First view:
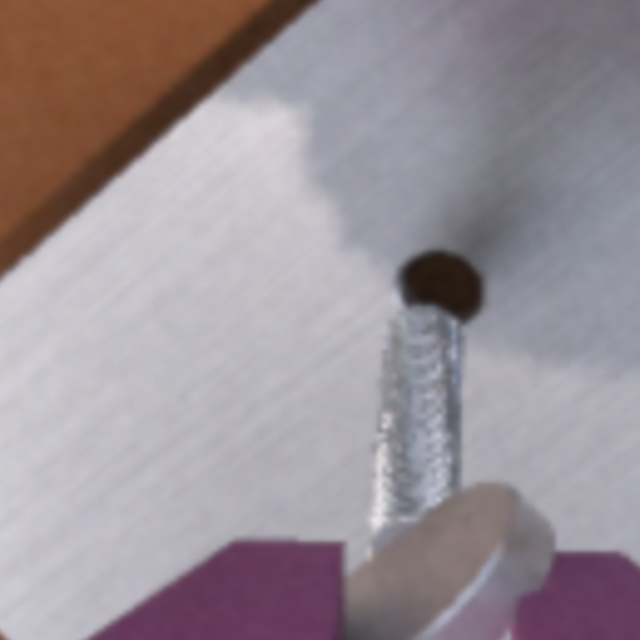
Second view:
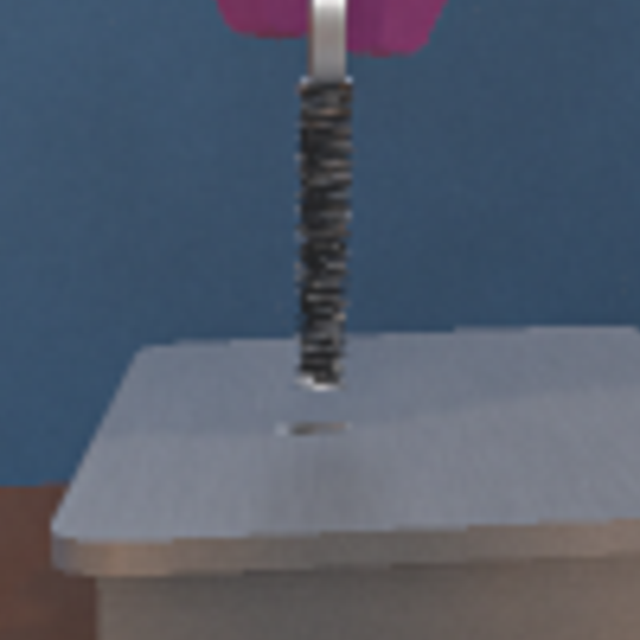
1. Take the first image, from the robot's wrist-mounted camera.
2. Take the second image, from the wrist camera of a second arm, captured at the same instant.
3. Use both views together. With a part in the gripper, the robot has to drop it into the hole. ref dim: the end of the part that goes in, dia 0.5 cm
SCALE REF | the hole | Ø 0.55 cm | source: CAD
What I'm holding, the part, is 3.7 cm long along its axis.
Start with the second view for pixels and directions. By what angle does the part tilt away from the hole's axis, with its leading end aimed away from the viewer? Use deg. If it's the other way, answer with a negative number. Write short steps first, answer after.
If it were straight, the part would be seen about 82° from end-on
It's seen about 91° from end-on
Its back end leans 91 - 82 = 9° away from the viewer, so its leading end points toward the viewer
Answer: -9

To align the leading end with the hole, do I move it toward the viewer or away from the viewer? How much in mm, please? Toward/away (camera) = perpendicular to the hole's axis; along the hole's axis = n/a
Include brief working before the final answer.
The second view: leading end at (320, 388), hole at (314, 427)
The first view: leading end at (423, 338), hole at (440, 293)
Let g be the gap along the axis, d the offset away from the second view's camera, and s the offset to the right in the second view
s ≈ 0.7 mm
In the second view it looks 3.3 mm out along the axis: 0.99 g + 0.15 d = 3.3
In the first view it looks 3.0 mm out along the axis: 0.5 g - 0.76 d + 0.42 s = 3.0
Solving: g = 3.5 mm, d = -1.2 mm
Answer: away, 1.2 mm

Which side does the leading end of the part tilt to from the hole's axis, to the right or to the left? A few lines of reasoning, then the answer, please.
Leading end at (320, 388)
30 mm back along its center line: (327, 35)
If it were straight, that would be at (304, 31)
The difference has a component of 22.7 px to the right
At about 11.81 px/mm, that's 22.7 / 11.81 = 1.9 mm
Its back end leans asin(1.9 / 30) = 4° that way, so its leading end points to the left
Answer: left
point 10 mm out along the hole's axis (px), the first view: (412, 372)
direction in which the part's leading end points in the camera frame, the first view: [-0.01, -0.55, 0.84]
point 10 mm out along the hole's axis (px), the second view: (309, 309)
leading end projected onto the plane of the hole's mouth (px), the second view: (321, 429)
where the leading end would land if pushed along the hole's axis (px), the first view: (433, 311)

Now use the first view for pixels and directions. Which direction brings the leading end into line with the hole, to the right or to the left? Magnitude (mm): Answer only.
0.0 mm
